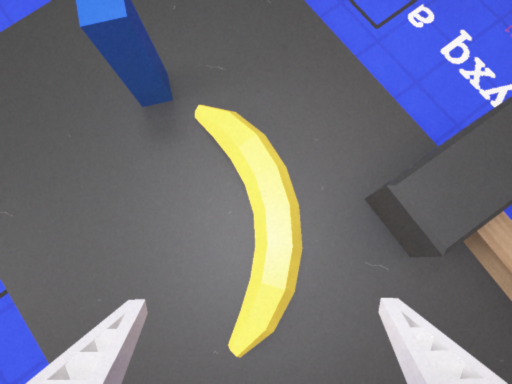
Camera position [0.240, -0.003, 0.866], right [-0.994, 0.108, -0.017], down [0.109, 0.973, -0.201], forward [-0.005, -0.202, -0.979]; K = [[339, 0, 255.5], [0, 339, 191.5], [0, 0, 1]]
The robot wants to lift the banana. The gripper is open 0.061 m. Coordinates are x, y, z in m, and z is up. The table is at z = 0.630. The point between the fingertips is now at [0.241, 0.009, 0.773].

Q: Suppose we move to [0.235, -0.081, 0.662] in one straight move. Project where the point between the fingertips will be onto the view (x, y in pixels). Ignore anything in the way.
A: [255, 136]

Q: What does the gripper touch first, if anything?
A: Nothing
